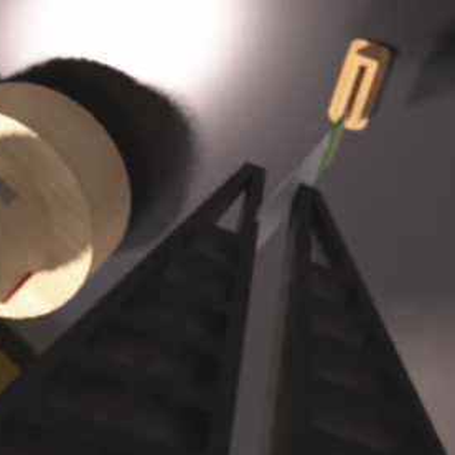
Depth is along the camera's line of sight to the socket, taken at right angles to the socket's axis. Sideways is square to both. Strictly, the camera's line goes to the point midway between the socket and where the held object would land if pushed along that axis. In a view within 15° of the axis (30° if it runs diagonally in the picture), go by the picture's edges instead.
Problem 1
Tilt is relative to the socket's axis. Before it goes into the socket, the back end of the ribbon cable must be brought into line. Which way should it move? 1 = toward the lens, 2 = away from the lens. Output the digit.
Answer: 1
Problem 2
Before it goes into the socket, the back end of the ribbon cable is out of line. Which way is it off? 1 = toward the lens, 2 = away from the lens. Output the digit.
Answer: 2
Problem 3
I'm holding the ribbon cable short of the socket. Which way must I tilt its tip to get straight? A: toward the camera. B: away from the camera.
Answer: B
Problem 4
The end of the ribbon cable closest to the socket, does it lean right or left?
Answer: It leans right.
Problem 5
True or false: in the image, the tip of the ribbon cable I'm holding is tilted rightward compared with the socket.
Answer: True
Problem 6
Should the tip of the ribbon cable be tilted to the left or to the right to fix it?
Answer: The tip should be tilted to the left.
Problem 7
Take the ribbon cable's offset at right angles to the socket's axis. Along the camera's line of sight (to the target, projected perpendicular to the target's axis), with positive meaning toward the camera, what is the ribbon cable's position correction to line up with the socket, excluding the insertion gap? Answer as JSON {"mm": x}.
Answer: {"mm": 4}
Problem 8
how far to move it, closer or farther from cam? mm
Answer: closer, 4 mm
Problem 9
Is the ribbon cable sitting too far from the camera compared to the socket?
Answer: Yes
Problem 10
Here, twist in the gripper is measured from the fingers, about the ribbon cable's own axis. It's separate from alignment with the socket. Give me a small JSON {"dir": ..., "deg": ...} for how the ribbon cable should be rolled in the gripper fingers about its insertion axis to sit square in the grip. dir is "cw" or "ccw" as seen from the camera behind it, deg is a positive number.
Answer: {"dir": "cw", "deg": 6}
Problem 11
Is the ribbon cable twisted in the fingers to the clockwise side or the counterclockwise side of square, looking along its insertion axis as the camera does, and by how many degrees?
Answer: the counterclockwise side, 6 degrees
